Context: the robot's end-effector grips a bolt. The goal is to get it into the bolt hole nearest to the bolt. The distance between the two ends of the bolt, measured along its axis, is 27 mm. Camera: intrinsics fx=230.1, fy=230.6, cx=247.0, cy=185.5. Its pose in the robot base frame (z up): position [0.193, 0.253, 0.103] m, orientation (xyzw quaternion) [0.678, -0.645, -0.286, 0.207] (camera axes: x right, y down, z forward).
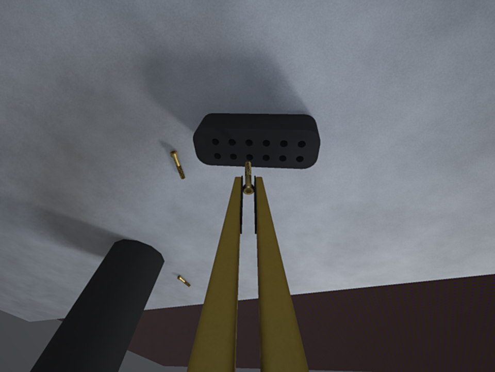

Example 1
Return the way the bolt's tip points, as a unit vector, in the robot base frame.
[-0.01, 0.13, -0.99]

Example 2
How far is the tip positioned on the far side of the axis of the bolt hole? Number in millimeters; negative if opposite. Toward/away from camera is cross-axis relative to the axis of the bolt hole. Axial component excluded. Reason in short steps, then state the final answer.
Tip at [248, 163], bolt hole at [249, 157]
Gap along the axis ≈ 9.0 mm
Pushed straight in, it lands at [249, 155]
Its miss has a component of 1.3 px to the near side
Scale that way ≈ 1.24 px/mm
Offset = 1.3 / 1.24 = 1.0 mm
Final answer: -1.0

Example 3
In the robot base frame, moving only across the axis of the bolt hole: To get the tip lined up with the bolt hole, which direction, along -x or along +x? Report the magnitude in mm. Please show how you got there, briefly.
Move right ≈ 0.2 mm, along [-0.16, -0.99, 0.00]
Move to the far side ≈ 1.1 mm, along [-0.99, 0.16, 0.00]
x: 0.2 × -0.16 + 1.1 × -0.99 = -1.1 mm
Final answer: -x, 1.1 mm

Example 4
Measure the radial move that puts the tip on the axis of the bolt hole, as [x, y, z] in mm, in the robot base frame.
[-1.1, 0.0, 0.0]

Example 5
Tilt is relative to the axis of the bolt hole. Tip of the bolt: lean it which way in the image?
Right

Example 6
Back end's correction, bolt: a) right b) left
b

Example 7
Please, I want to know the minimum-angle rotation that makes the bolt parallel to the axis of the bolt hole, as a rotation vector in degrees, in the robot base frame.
[-8, -1, 0]
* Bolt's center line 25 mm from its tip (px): [248, 189]
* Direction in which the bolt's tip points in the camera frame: [-0.01, -0.64, 0.76]
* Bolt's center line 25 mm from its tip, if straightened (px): [242, 189]
